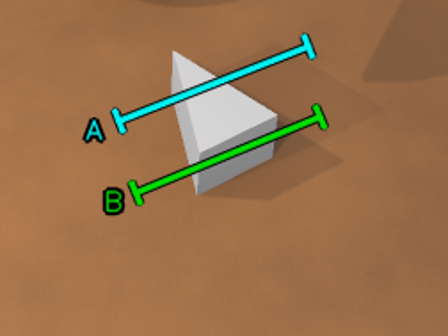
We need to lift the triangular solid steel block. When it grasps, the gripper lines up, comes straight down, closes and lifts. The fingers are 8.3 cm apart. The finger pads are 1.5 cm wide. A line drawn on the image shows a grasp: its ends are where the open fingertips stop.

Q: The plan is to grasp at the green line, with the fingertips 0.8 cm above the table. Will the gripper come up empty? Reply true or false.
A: false
